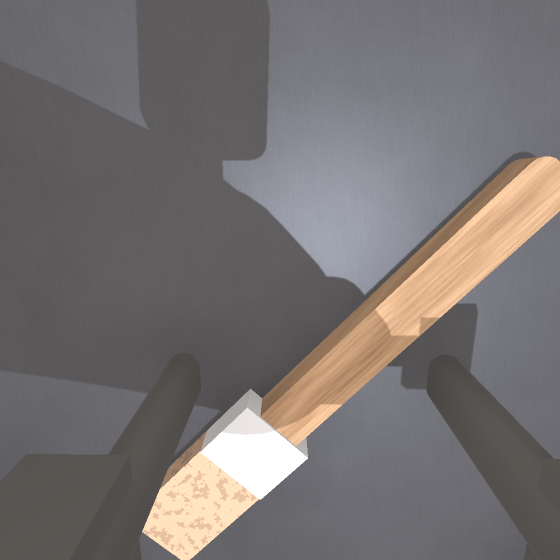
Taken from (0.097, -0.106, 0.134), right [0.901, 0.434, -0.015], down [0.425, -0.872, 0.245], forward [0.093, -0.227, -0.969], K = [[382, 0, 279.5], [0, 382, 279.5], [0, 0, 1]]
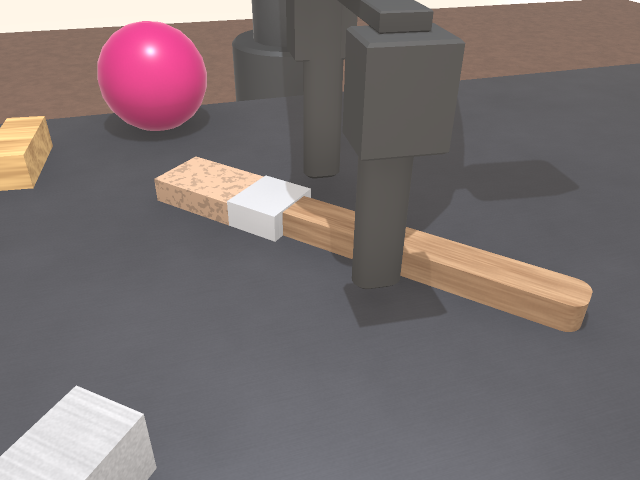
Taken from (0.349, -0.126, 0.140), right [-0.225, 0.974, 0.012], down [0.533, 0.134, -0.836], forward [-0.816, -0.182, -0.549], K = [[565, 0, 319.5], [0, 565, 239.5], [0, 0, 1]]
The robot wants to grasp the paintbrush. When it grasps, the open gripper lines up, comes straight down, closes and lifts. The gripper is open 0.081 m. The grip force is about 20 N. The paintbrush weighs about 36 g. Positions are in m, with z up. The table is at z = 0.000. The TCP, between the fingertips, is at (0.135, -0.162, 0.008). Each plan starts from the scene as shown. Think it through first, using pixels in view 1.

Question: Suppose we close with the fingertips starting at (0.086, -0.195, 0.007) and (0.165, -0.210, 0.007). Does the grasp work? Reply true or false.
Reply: Open fingertips: (153, 392) and (325, 501)
Their height above the table: 0.007 m
Way in: clear.
The fingers overlap it by 0.006 m from their tips.
Width at the pads: 0.031 m
Once gripped, the pads press on it about 10° from head-on.
Weight: about 36 g
Center of mass: (306, 395), 0.035 m horizontally from the middle of where it's gripped
The pads can hold that.
Answer: true

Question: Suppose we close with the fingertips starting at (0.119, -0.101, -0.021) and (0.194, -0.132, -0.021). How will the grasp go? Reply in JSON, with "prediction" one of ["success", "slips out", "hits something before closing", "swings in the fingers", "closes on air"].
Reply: Open fingertips: (341, 196) and (461, 338)
Their height above the table: -0.021 m
Way in: a finger hits the table at (499, 356).
Answer: {"prediction": "hits something before closing"}
